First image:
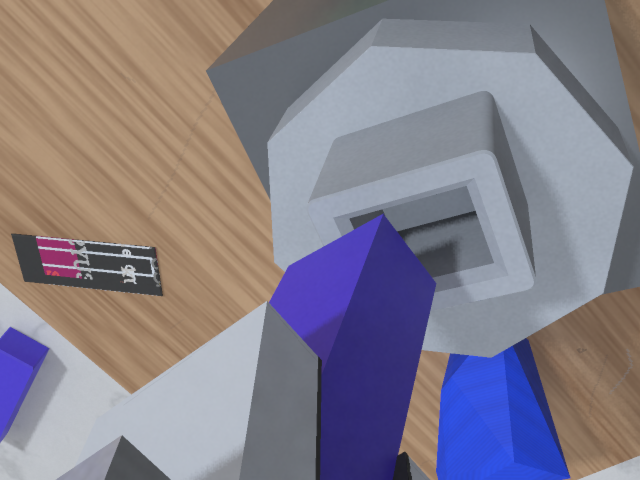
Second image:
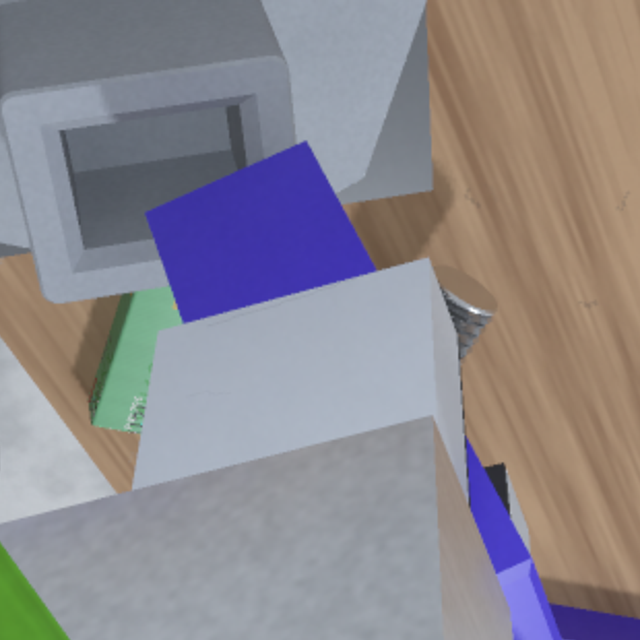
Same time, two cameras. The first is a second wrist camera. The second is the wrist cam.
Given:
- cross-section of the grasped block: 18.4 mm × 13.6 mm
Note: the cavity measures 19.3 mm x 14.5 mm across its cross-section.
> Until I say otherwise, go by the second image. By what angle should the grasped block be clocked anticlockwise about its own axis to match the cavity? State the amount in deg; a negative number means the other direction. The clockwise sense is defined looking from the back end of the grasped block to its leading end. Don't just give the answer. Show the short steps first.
Across its leading end, its midline runs from (175, 256) to (319, 192)
Matched to the cavity, that would run from (169, 239) to (324, 209)
So it's rolled about 15° anticlockwise
Final answer: -15
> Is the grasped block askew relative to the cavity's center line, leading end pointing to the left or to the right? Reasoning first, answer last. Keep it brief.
Leading end at (247, 224)
10 mm back along its center line: (269, 273)
If it were straight, that would be at (262, 271)
The difference has a component of 6.3 px to the right
At about 9.8 px/mm, that's 6.3 / 9.8 = 0.6 mm
Its back end leans asin(0.6 / 10) = 3° that way, so its leading end points to the left
Final answer: Left
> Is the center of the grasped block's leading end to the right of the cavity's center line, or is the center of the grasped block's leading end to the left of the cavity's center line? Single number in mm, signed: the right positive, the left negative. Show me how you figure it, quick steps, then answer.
Leading end at (247, 224), cavity at (161, 185)
Gap along the axis ≈ 7.0 mm
Pushed straight in, it lands at (238, 193)
Its miss has a component of 71.8 px to the right
Scale that way ≈ 9.15 px/mm
Offset = 71.8 / 9.15 = 7.8 mm
Final answer: 7.8
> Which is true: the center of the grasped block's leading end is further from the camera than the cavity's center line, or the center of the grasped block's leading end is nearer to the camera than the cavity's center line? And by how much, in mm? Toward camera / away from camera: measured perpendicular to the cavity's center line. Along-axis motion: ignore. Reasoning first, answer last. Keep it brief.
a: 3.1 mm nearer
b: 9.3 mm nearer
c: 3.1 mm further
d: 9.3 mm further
The second image: leading end at (247, 224), cavity at (161, 185)
The first image: leading end at (361, 271), cavity at (420, 246)
Let g be the gap along the axis, d the offset away from the second image's camera, and s the offset to the right in the second image
s ≈ 7.8 mm
In the second image it looks 5.7 mm out along the axis: 0.46 g + 0.88 d - 0.04 s = 5.7
In the first image it looks 4.9 mm out along the axis: 0.53 g - 0.72 d + 0.44 s = 4.9
Solving: g = 7.0 mm, d = 3.1 mm
Final answer: c
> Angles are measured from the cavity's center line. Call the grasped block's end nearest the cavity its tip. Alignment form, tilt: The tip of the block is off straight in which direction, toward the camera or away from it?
The tip is off straight by 2° toward the camera.
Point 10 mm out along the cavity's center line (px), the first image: (416, 282)
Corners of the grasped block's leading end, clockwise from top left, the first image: (296, 264), (383, 217), (430, 278), (342, 320)
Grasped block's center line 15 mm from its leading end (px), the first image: (338, 332)
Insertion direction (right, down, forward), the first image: [0.18, -0.52, 0.83]
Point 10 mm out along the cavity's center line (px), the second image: (172, 230)
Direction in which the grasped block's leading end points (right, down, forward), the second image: [-0.30, -0.63, 0.72]
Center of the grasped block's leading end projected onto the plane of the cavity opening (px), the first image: (367, 247)
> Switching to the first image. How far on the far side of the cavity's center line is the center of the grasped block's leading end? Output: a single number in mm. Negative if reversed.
1.9
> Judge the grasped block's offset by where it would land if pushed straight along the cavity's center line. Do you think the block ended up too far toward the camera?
No
